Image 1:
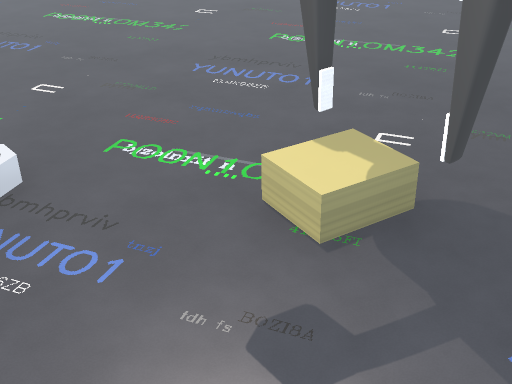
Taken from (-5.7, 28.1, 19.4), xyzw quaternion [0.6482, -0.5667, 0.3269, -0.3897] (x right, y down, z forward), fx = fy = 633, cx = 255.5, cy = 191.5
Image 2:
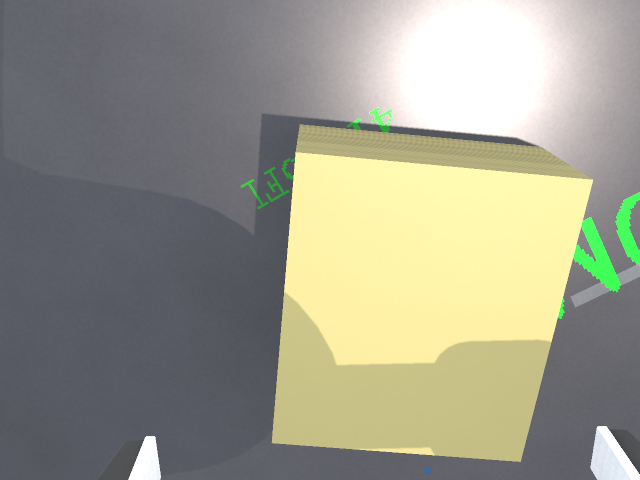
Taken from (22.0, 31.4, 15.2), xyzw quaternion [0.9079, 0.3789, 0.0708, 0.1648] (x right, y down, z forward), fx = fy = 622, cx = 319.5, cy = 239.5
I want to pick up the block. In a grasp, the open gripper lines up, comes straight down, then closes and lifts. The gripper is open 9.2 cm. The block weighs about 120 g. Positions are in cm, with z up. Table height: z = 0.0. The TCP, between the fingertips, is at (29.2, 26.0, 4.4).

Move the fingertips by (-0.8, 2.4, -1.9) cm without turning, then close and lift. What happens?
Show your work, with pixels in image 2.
Open fingertips: (218, 317) and (621, 308)
Their height above the table: 2.5 cm
Way in: clear.
The fingers overlap it by 0.6 cm from their tips.
Width at the pads: 6.0 cm
Once gripped, the pads press on it about 5° from head-on.
Weight: about 120 g
Center of mass: (409, 292), 0.1 cm horizontally from the middle of where it's gripped
The pads can hold that.
Answer: It's held firmly, and lifts cleanly.
